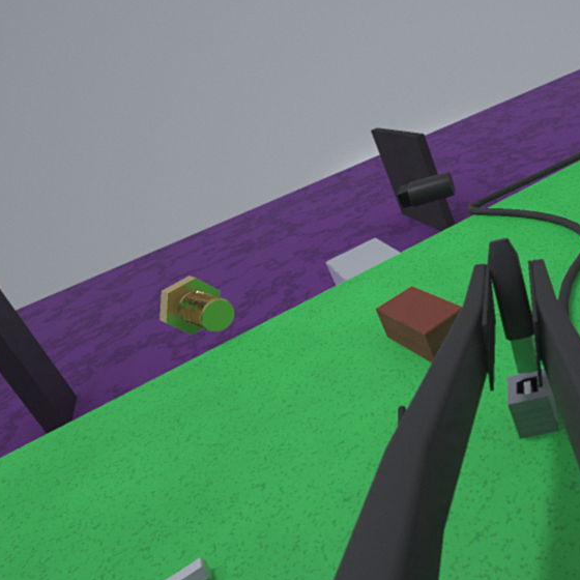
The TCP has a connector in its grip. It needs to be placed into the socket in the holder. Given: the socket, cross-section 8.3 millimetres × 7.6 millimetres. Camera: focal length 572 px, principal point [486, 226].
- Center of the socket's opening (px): [526, 385]

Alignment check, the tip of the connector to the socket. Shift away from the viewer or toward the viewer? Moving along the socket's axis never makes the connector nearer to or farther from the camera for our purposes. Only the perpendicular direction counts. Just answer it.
Away

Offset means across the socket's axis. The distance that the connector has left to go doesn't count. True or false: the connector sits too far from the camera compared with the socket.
False

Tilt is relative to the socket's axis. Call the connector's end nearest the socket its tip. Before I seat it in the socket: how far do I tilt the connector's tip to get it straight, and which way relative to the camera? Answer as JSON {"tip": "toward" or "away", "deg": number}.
{"tip": "away", "deg": 17.2}

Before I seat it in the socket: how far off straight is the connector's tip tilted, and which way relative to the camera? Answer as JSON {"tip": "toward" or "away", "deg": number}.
{"tip": "toward", "deg": 17.2}
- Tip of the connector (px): [529, 369]
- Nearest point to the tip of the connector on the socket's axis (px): [520, 367]
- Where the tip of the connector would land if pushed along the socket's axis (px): [535, 388]
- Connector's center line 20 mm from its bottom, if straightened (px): [513, 319]

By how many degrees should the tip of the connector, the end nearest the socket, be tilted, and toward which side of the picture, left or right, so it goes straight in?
4.7° to the right

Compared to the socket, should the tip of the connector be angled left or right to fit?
Right.
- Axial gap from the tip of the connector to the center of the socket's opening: 8.2 mm
